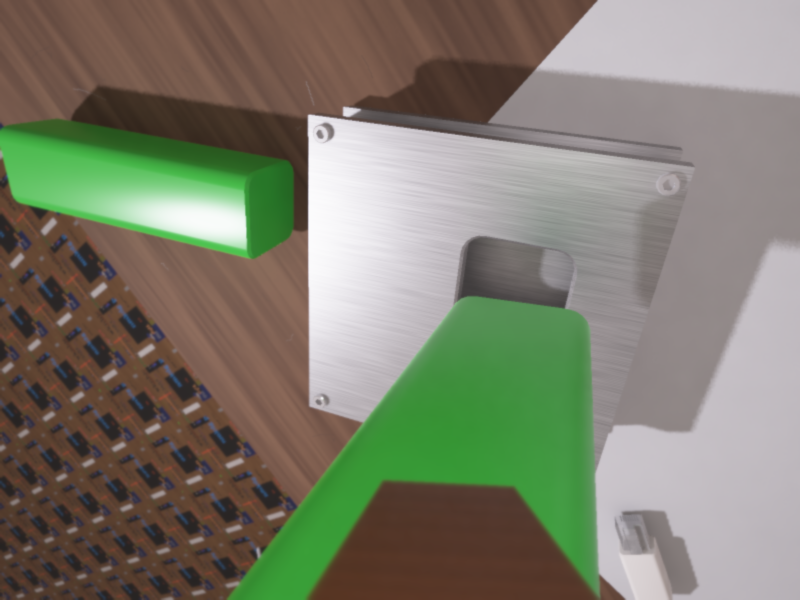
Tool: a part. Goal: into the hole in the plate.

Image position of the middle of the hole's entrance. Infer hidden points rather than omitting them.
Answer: (510, 295)
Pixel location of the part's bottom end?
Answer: (513, 364)
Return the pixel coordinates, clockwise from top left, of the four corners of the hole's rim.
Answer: (465, 235), (578, 256), (554, 353), (452, 329)
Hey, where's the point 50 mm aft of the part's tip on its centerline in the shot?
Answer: (481, 468)
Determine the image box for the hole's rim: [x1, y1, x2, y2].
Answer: [452, 235, 578, 353]
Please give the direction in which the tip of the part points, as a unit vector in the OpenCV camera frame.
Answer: [0.31, -0.28, 0.91]
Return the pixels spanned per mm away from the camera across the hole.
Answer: 2.6
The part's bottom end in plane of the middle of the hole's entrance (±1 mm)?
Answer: no
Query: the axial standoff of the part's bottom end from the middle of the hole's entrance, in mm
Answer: 43.9 mm
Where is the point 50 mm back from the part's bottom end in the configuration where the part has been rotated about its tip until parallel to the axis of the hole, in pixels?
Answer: (473, 497)
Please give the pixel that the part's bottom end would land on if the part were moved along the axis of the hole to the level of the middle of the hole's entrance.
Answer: (532, 299)
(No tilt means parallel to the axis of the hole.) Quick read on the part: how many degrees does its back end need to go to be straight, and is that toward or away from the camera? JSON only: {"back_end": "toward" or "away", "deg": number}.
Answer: {"back_end": "away", "deg": 8}
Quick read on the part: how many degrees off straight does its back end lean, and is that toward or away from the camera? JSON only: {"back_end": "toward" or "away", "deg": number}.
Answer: {"back_end": "toward", "deg": 8}
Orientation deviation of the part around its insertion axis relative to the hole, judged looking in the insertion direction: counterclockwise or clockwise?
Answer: counterclockwise
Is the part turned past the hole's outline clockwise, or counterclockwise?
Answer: counterclockwise
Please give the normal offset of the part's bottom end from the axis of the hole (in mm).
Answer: 7.5 mm
